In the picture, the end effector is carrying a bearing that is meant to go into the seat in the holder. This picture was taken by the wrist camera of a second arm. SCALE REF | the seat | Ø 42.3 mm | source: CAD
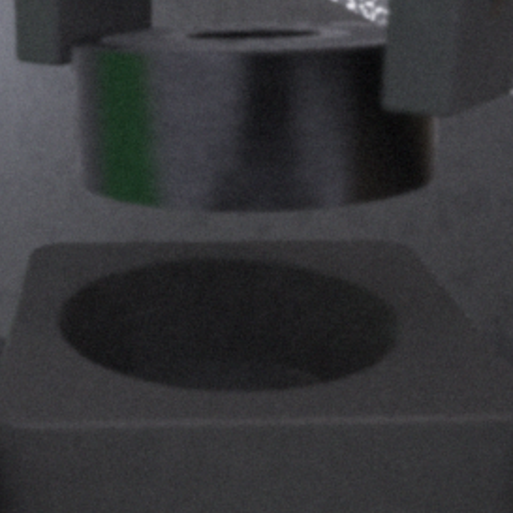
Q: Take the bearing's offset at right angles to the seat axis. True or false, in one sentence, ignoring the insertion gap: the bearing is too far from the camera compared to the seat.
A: False, it is not too far from the camera.
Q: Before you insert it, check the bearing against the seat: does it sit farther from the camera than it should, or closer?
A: Closer
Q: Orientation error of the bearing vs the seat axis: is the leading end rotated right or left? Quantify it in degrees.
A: right, 2 degrees
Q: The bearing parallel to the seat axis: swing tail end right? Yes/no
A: yes
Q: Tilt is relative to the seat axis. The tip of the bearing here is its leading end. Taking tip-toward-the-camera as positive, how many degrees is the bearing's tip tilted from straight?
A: 3 degrees
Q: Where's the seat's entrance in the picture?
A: x=228, y=314
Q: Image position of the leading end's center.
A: x=254, y=170
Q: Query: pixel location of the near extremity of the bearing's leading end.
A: x=255, y=212
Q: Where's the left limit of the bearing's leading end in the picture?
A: x=80, y=173
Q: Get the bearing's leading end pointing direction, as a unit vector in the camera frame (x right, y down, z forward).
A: [0.03, 0.97, 0.23]
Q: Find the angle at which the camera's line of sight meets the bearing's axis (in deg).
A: 78 degrees
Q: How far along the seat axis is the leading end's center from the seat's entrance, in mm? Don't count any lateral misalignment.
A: 19 mm
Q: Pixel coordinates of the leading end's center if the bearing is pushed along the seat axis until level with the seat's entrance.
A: x=250, y=323
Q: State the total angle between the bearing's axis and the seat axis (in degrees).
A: 4 degrees
